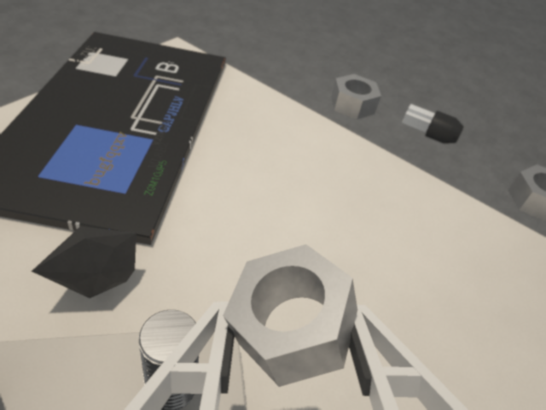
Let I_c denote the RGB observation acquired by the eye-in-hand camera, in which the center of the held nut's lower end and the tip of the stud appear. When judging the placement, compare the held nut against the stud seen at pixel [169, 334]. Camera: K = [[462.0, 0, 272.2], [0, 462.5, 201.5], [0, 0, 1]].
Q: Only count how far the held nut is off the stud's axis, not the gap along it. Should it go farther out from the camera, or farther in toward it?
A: Farther out from the camera, 1 mm.
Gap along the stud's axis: 14 mm
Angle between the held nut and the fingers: 63°
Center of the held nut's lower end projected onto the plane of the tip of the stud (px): (288, 354)
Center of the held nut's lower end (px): (298, 327)
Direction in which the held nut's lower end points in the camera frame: [0.21, 0.69, 0.70]
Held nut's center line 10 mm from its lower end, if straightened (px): (306, 305)
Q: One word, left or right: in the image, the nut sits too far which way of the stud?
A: right
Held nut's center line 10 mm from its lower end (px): (290, 305)
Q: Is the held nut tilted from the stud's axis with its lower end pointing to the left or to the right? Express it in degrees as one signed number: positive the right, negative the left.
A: +20
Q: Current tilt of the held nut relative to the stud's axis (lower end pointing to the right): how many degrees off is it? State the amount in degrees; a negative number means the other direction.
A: +20
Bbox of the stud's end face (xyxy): [140, 310, 197, 361]
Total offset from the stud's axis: 31 mm
